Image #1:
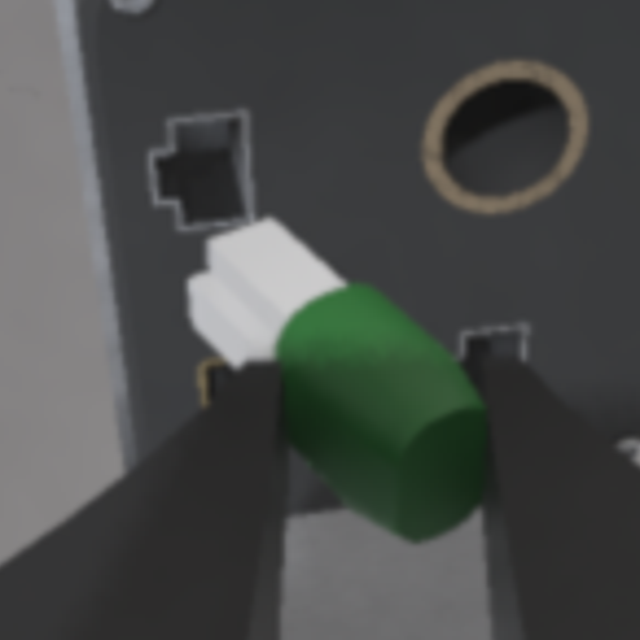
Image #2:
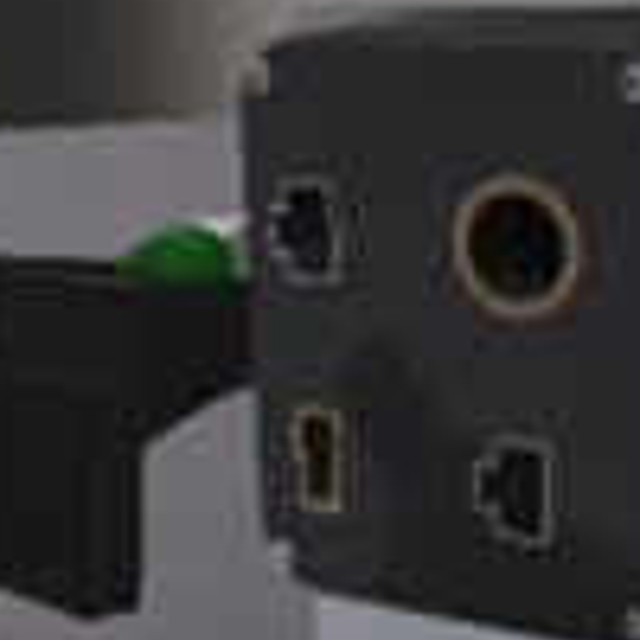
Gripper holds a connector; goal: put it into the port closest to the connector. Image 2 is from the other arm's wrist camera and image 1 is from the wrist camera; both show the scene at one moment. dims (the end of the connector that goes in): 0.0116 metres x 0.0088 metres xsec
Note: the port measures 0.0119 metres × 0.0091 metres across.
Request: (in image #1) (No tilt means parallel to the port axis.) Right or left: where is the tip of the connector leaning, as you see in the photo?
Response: left
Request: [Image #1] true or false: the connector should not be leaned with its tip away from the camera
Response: false
